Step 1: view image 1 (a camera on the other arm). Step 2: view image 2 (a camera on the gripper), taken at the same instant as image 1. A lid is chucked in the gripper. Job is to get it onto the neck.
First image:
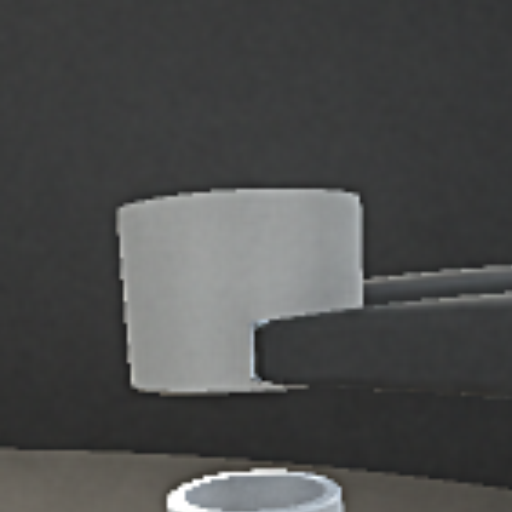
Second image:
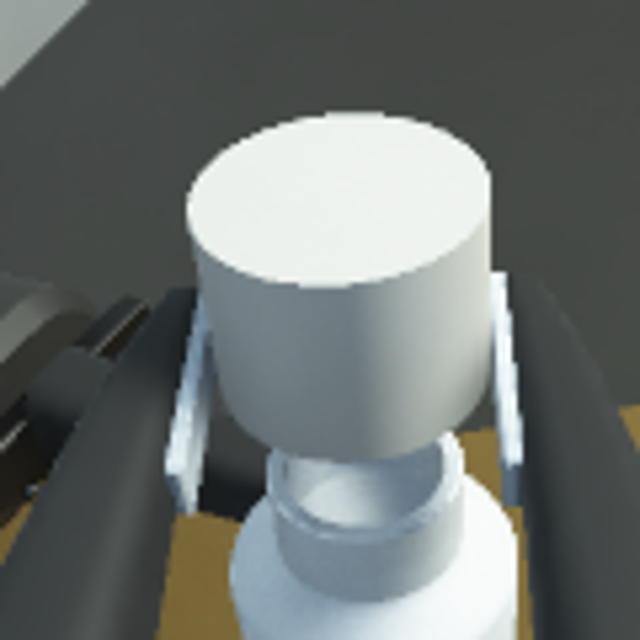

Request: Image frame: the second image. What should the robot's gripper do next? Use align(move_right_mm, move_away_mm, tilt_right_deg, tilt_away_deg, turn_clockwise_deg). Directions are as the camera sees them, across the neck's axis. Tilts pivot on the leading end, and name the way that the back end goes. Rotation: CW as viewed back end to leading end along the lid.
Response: align(0.0, 0.0, 0, 0, 0)
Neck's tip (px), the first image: (254, 490)
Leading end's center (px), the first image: (248, 376)
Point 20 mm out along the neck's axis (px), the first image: (244, 319)
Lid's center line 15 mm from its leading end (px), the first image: (240, 243)
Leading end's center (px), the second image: (354, 366)
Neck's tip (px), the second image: (364, 464)
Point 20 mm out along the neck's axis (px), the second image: (349, 313)
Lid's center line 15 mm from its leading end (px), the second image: (342, 237)
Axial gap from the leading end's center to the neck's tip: 13.5 mm
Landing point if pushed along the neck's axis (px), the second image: (364, 464)
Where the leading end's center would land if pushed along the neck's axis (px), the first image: (254, 490)
